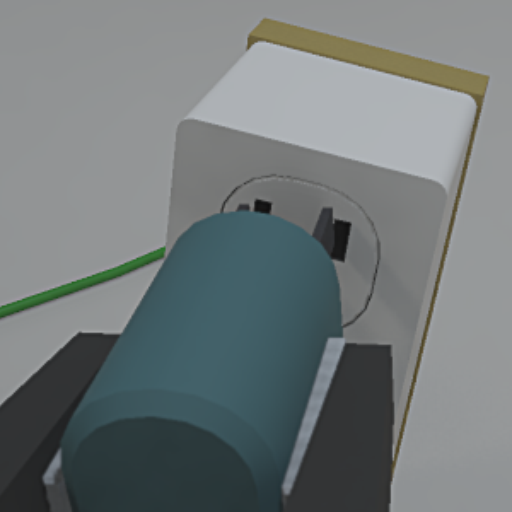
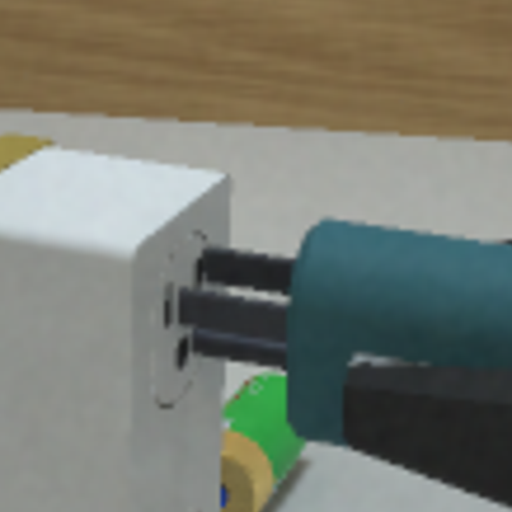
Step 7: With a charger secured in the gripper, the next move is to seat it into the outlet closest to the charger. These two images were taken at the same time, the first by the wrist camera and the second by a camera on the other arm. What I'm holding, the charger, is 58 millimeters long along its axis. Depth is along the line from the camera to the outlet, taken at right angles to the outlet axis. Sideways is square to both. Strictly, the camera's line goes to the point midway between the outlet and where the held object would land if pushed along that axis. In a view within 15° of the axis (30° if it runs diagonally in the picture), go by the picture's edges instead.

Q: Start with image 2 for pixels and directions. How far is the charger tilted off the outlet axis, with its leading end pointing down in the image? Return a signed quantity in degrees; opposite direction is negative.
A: 1
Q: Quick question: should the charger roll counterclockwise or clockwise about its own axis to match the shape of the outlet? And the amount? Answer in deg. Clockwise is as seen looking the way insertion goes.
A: clockwise, 12 deg
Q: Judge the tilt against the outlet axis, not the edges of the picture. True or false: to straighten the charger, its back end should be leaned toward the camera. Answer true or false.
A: true
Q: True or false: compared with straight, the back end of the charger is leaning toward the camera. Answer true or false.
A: false
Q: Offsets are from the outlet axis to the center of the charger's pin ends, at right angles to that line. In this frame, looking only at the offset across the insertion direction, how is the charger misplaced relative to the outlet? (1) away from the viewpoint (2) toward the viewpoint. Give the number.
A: 2
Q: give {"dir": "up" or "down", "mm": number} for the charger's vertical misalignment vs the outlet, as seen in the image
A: {"dir": "up", "mm": 1.9}
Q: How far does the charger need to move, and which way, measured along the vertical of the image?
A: 1.9 mm toward the bottom
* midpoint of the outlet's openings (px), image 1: [295, 257]
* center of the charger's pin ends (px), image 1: [290, 250]
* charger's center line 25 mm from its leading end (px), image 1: [250, 348]
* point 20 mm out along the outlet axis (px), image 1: [256, 329]
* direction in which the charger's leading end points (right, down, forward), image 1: [0.02, -0.49, 0.87]
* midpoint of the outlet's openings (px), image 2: [183, 320]
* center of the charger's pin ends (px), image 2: [192, 310]
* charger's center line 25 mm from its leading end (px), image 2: [342, 335]
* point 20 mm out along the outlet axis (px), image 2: [298, 341]
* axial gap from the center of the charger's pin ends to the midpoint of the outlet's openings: 1.8 mm
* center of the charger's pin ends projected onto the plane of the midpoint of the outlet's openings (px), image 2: [181, 308]
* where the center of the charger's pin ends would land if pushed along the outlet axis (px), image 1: [294, 244]
